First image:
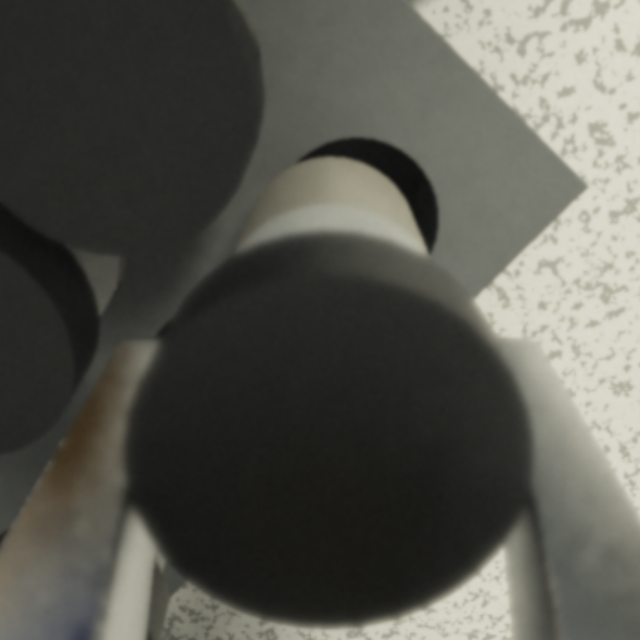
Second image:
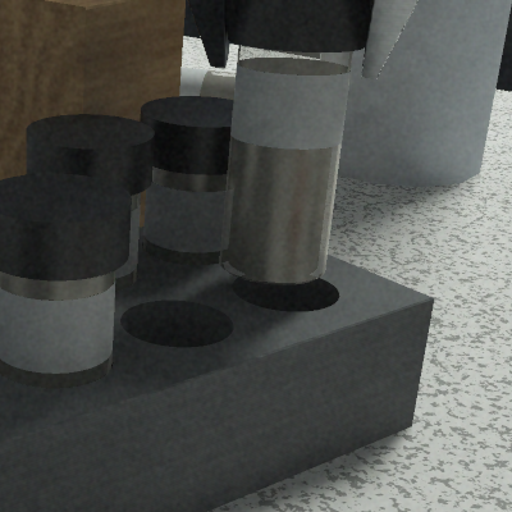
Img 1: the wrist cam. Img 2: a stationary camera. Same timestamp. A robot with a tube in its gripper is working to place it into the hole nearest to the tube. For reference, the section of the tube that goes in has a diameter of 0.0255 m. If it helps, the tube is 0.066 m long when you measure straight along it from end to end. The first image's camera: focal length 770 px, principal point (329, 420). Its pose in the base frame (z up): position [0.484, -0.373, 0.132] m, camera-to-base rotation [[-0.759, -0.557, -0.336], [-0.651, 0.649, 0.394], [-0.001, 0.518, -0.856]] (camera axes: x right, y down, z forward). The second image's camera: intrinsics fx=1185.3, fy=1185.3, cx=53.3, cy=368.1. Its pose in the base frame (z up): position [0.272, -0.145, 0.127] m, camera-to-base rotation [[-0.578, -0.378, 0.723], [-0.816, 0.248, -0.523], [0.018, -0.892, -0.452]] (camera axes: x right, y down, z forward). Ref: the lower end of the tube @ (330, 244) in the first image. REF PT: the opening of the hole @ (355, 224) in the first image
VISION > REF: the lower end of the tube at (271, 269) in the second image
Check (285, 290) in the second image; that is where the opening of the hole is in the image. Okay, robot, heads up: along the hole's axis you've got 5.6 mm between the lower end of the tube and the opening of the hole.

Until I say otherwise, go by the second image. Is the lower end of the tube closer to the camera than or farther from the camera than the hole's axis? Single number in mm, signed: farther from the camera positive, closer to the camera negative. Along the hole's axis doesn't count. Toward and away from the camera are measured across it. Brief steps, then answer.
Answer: The second image: tip at (271, 269), hole at (285, 290)
The first image: tip at (330, 244), hole at (355, 224)
Let g be the gap along the axis, d the offset away from the second image's camera, and s the offset to the right in the second image
s ≈ -3.9 mm
In the second image it looks 4.6 mm out along the axis: 0.92 g + 0.38 d = 4.6
In the first image it looks 2.5 mm out along the axis: 0.29 g - 0.95 d + 0.07 s = 2.5
Solving: g = 5.5 mm, d = -1.2 mm
=> -1.2
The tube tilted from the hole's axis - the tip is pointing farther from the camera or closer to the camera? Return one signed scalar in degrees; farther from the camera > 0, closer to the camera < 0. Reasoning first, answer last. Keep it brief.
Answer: Tip at (271, 269)
50 mm back along its center line: (294, 59)
If it were straight, that would be at (293, 62)
The difference has a component of 3.0 px farther from the camera
At about 0.95 px/mm, that's 3.0 / 0.95 = 3.2 mm
Its tail end leans asin(3.2 / 50) = 4° that way, so its tip points closer to the camera
=> -4
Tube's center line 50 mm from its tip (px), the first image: (329, 384)
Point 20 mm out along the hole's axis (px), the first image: (359, 269)
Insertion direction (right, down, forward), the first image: [0.00, -0.52, 0.86]
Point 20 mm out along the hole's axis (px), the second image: (294, 212)
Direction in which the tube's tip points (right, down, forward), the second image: [-0.03, 0.92, 0.39]
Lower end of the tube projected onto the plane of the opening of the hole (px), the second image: (269, 290)
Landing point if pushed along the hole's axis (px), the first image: (330, 233)
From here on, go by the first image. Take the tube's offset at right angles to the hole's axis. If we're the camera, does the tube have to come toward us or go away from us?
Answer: toward us
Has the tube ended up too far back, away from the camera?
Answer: Yes
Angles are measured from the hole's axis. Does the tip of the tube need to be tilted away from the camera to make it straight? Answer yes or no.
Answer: no
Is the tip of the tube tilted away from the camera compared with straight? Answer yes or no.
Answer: yes
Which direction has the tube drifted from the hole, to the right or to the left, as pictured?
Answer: It has drifted to the left.
